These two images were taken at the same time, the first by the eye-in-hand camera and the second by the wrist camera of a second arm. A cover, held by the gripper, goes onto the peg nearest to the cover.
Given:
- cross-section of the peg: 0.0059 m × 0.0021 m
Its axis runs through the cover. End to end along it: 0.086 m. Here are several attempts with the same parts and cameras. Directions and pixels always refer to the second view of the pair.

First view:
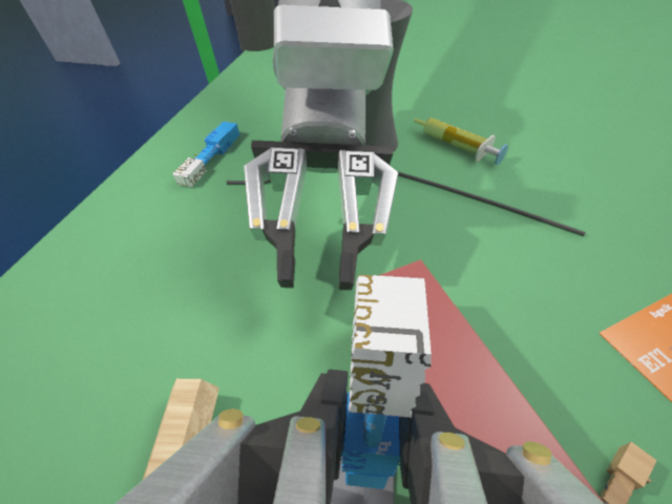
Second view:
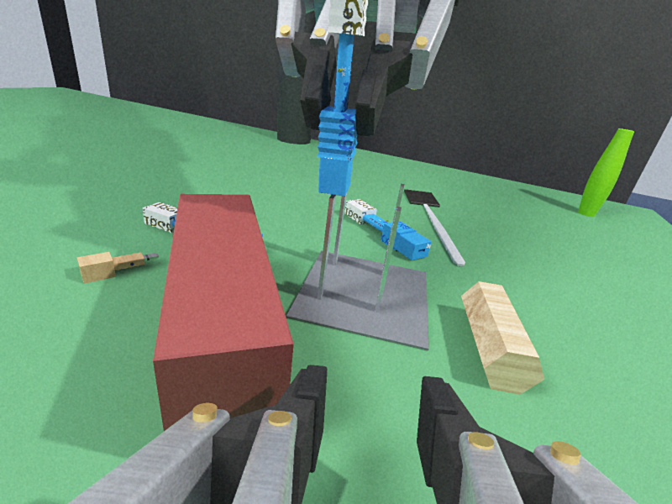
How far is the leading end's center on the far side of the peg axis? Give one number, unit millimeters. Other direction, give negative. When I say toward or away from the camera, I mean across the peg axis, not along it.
-1.1
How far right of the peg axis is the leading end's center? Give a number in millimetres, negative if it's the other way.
0.6

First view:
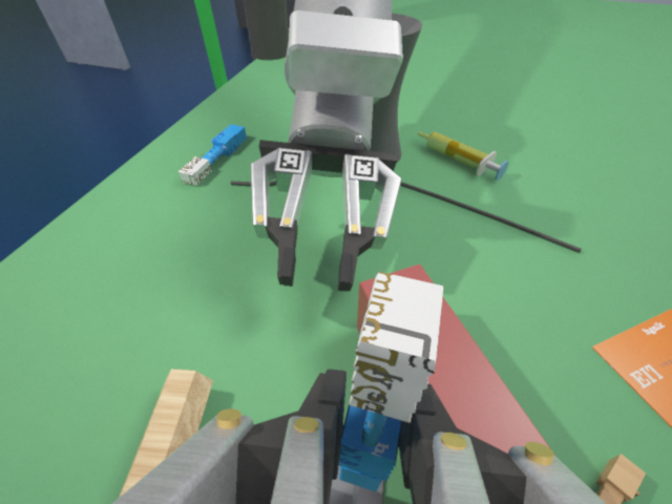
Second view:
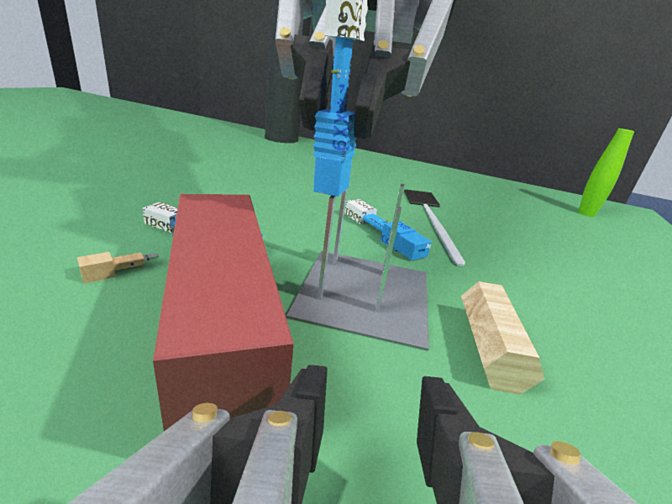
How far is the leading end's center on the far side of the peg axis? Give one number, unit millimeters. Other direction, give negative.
1.0
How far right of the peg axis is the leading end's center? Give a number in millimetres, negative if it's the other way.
-0.9

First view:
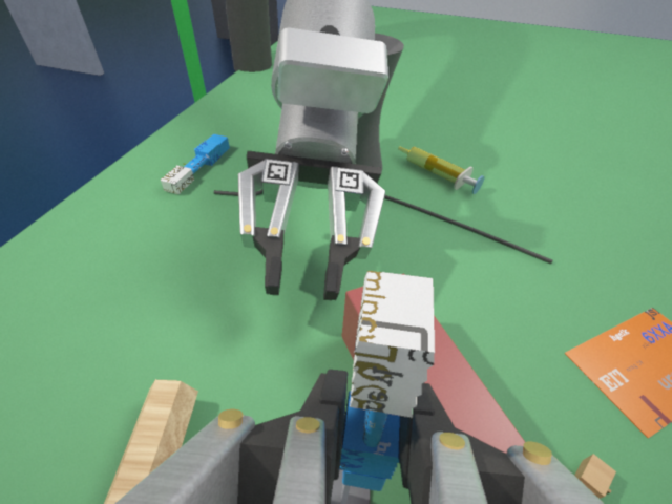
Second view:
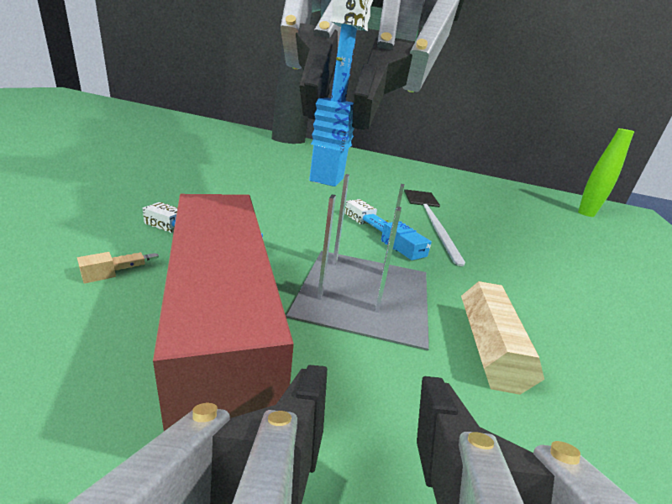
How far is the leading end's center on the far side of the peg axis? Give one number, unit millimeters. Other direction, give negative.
1.4
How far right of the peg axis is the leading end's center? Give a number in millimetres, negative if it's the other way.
-3.6

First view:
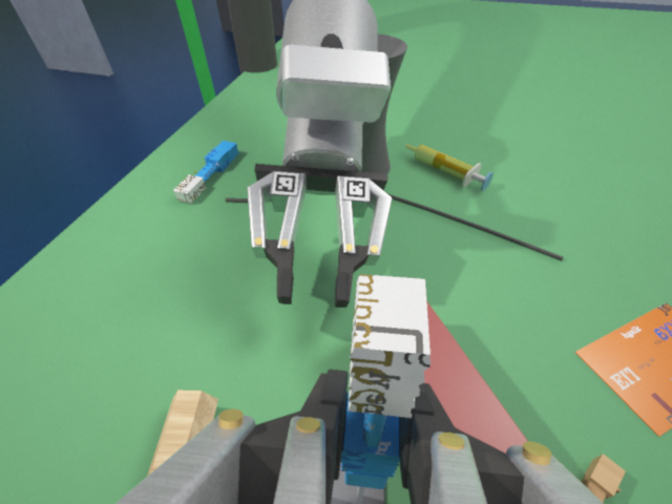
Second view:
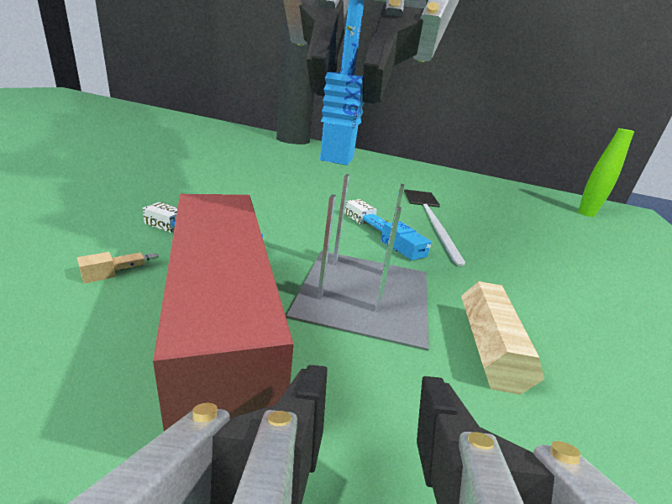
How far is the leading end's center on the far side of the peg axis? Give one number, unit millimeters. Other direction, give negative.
0.0
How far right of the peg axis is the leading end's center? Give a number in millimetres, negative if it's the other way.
0.0
